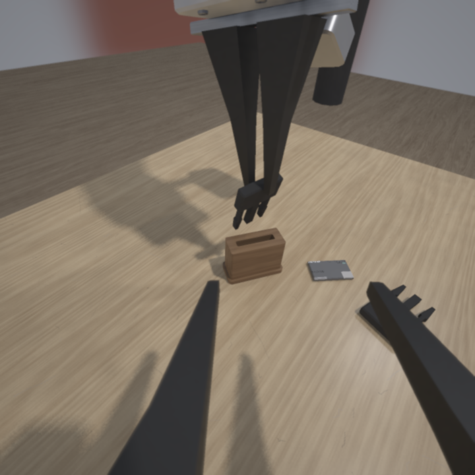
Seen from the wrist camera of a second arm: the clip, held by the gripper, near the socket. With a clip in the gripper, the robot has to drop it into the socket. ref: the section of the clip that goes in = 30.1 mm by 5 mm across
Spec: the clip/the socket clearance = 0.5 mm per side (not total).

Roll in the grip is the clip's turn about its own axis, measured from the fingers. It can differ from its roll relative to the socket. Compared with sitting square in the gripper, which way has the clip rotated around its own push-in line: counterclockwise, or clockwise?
It has rotated clockwise, by 19 degrees.
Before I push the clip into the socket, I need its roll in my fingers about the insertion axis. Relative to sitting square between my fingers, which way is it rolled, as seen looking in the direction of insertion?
Clockwise
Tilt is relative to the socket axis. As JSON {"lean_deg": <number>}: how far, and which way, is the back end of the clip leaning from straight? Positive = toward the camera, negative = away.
{"lean_deg": 18}
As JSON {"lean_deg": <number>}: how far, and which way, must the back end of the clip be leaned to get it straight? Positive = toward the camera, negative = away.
{"lean_deg": -18}
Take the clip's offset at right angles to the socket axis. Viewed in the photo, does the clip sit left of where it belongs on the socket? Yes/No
Yes
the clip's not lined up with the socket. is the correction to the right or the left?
to the right
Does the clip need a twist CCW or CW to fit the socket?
It needs an 18° twist CW.
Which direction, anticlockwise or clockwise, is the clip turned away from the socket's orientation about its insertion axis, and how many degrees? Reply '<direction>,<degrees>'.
anticlockwise,18
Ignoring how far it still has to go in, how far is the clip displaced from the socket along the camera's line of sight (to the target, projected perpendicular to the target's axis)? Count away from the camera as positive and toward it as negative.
+17.1 mm
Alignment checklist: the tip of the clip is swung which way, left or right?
left
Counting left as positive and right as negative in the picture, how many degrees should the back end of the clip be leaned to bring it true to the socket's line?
9°
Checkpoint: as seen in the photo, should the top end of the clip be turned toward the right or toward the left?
left
